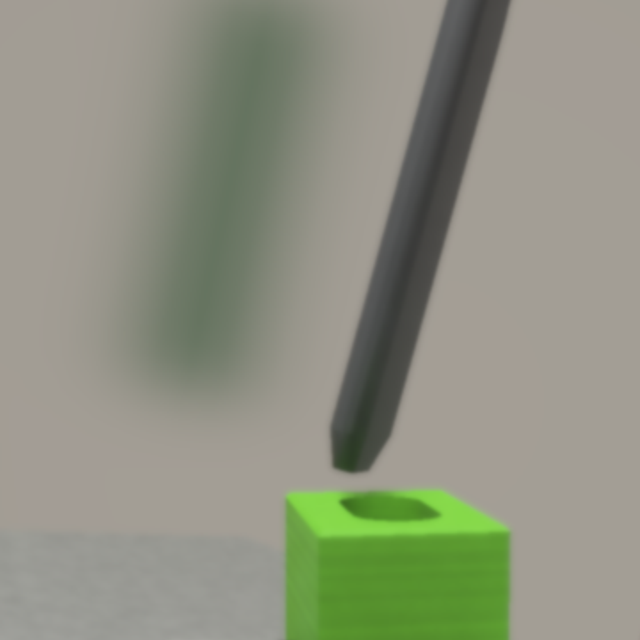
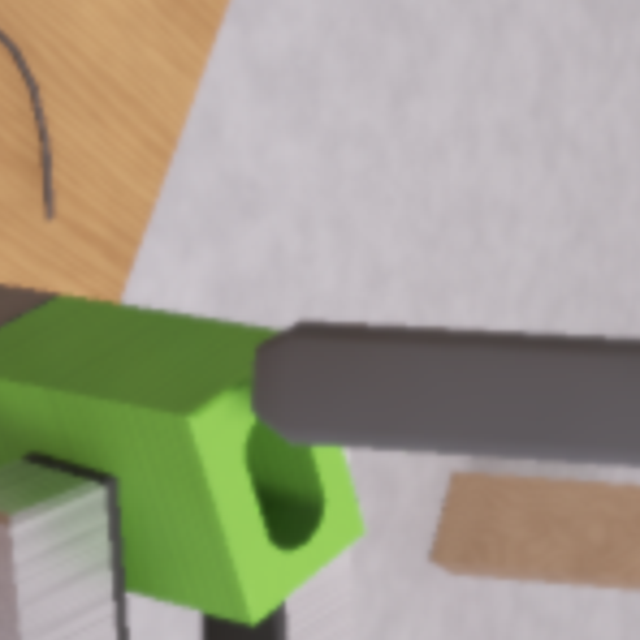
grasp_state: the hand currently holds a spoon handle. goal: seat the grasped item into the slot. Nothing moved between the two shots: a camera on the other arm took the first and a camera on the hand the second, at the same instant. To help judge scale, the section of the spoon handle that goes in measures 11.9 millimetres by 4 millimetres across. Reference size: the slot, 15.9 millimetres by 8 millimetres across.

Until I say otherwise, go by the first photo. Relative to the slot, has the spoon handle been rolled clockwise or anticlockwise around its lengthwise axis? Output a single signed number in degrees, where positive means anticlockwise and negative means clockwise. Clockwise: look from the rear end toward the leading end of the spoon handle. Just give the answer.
-28
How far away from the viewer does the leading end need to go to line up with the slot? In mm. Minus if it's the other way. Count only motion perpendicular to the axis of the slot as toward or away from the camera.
-12
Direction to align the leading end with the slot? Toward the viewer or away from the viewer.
Toward
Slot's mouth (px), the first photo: [388, 507]
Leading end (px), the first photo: [350, 469]
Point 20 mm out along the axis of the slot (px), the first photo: [389, 289]
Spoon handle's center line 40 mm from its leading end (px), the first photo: [457, 82]
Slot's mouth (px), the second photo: [286, 478]
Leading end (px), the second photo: [259, 379]
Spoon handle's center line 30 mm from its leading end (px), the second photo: [559, 397]
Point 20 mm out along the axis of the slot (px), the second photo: [445, 512]
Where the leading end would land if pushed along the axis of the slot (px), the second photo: [243, 376]
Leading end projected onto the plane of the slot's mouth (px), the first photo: [350, 490]
